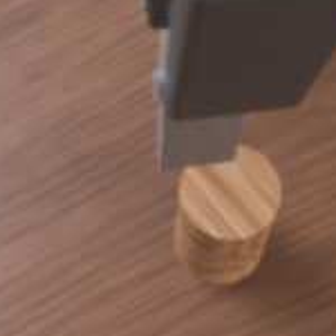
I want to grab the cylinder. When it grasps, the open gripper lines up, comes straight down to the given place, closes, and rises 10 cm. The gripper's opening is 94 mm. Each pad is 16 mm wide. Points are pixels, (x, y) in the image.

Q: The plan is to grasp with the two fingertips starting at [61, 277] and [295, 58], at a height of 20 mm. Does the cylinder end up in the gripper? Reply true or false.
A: false
